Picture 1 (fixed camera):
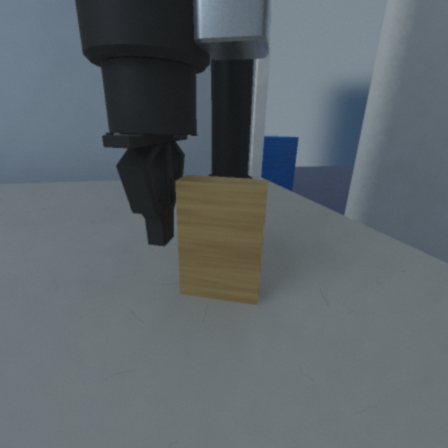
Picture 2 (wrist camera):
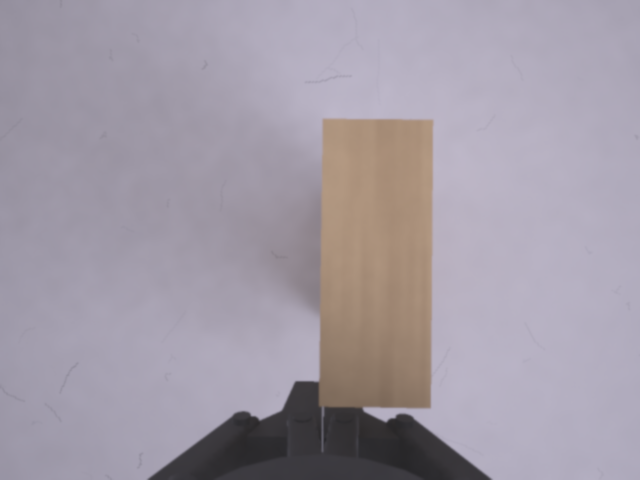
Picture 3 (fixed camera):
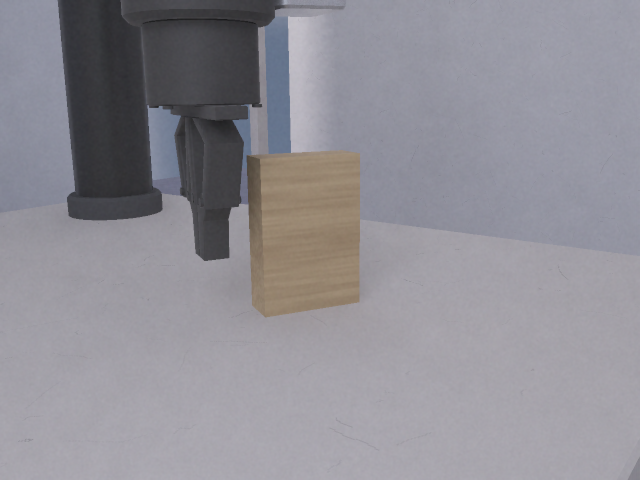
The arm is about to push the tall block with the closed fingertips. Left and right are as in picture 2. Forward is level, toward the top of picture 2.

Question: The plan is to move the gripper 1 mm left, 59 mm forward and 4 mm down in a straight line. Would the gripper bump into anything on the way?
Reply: Yes
